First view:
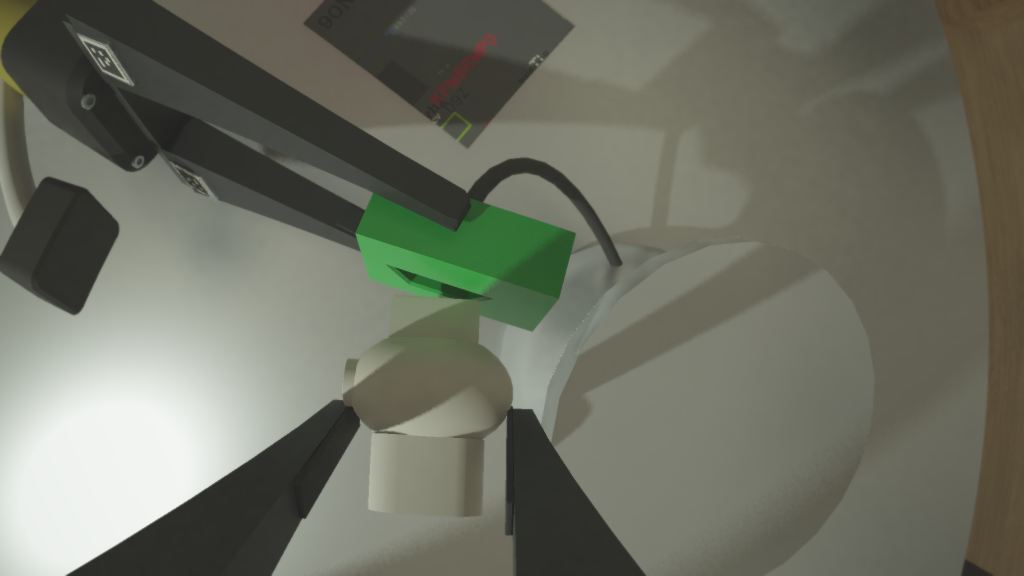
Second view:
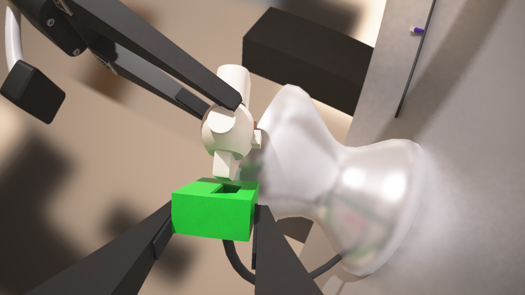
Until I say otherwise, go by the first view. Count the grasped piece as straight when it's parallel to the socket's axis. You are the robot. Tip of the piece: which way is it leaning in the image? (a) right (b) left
b
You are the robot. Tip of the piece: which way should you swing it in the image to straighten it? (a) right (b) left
a
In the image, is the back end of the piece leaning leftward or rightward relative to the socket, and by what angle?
Rightward, 14°
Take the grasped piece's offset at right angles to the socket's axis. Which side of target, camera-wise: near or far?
Near.
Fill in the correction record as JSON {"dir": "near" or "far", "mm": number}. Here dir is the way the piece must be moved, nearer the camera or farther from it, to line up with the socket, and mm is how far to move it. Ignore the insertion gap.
{"dir": "far", "mm": 2}
